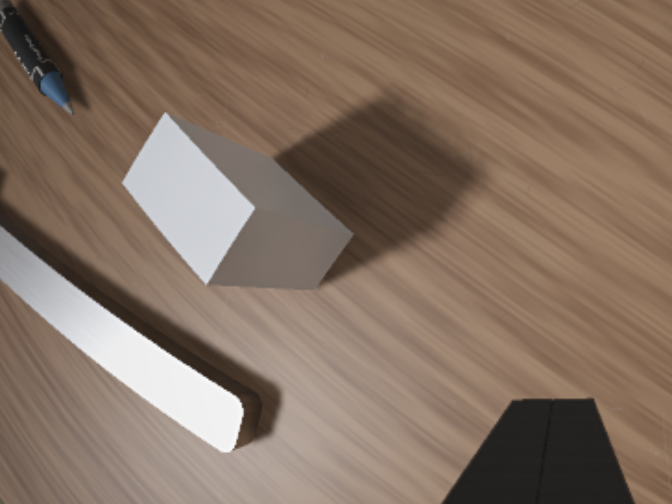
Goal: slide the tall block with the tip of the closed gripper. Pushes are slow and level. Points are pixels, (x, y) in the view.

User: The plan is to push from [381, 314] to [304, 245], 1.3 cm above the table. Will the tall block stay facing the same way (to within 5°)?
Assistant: Yes
